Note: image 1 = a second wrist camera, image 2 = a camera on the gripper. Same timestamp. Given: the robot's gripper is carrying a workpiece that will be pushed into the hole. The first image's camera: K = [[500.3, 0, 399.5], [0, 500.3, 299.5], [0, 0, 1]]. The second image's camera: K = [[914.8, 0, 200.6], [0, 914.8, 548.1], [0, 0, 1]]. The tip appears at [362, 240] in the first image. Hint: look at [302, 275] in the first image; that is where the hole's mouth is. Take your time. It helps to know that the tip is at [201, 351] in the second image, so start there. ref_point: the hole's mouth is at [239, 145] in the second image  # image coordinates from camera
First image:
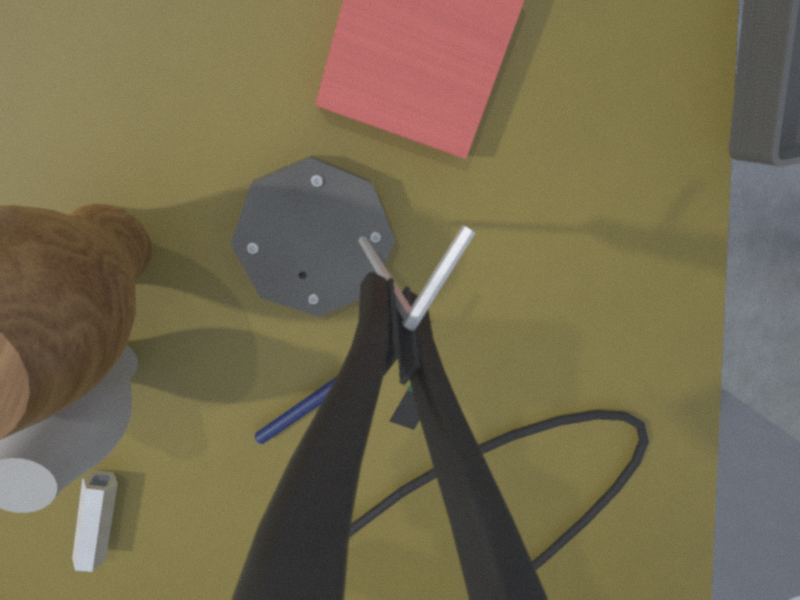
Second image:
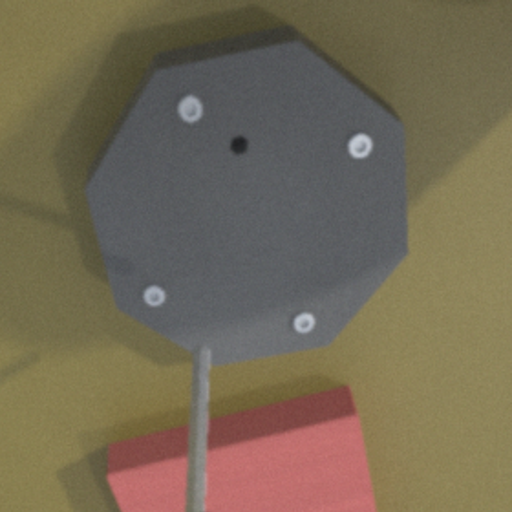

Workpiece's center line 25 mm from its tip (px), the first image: [376, 263]
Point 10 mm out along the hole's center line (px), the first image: [302, 284]
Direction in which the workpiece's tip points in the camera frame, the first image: [-0.23, -0.37, 0.90]
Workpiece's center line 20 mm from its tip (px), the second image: [198, 419]
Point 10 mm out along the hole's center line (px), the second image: [243, 166]
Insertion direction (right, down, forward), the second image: [-0.04, -0.67, 0.74]
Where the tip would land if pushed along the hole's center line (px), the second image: [197, 293]
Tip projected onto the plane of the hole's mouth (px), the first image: [357, 225]

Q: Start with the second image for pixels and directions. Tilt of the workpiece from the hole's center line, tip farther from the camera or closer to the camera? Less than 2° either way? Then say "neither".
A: neither

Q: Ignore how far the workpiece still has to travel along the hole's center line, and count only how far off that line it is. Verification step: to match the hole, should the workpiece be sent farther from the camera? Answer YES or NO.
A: NO

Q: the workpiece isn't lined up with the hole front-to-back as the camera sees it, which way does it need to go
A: forward, toward the camera

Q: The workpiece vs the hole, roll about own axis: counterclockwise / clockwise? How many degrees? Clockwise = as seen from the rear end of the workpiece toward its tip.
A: 15° counterclockwise

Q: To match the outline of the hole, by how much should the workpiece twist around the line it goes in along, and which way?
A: Clockwise, 15°.

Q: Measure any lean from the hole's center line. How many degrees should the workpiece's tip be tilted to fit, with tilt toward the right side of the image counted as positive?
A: -3°

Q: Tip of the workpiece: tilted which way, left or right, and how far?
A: 3° to the right
